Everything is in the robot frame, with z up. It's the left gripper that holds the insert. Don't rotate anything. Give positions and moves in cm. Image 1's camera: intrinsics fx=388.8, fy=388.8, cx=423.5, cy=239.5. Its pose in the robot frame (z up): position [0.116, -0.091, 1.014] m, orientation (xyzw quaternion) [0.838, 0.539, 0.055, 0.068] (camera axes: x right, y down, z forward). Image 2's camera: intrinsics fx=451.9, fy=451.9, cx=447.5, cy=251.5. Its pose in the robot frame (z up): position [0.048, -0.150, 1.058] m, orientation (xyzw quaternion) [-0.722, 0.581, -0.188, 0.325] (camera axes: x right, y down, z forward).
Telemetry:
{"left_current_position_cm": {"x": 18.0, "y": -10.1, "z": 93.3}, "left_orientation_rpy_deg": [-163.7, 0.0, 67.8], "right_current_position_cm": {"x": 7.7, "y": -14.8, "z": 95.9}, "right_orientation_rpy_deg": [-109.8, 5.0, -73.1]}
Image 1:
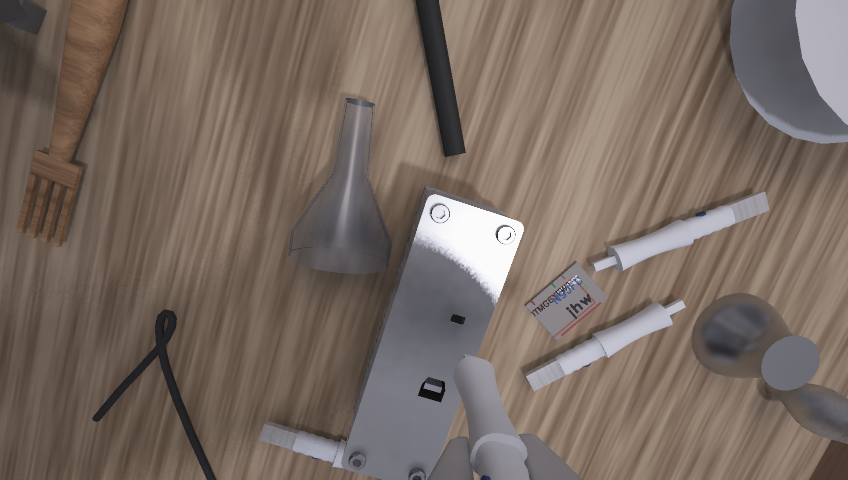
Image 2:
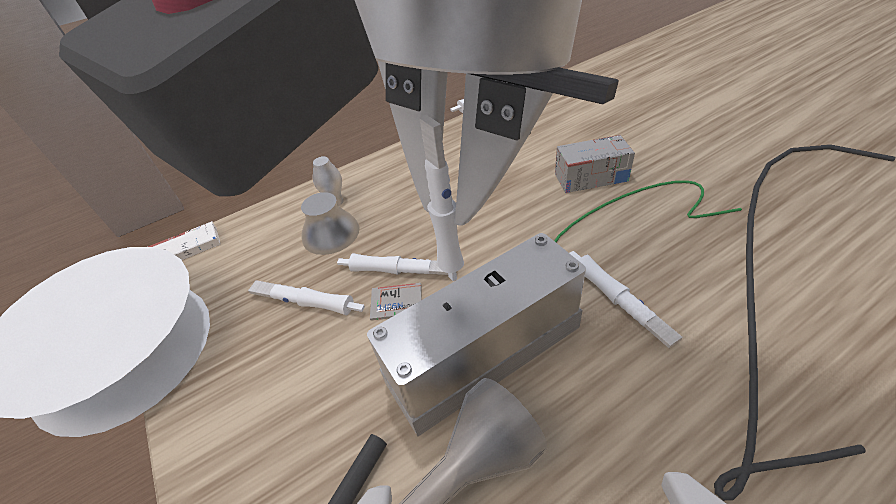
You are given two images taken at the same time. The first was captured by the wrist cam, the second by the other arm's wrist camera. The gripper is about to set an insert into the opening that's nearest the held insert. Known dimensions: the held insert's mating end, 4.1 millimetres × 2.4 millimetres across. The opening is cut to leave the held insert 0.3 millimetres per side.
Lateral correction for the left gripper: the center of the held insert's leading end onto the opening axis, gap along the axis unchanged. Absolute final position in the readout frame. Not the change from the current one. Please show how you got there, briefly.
Now at {"x": 18.0, "y": -10.1, "z": 93.3}
Move by {"x": -0.9, "y": 0.1, "z": 0.0}
x: 18.0 - 0.9 = 17.1
y: -10.1 + 0.1 = -10.0
z: 93.3 + 0.0 = 93.3
Answer: {"x": 17.1, "y": -10.0, "z": 93.3}
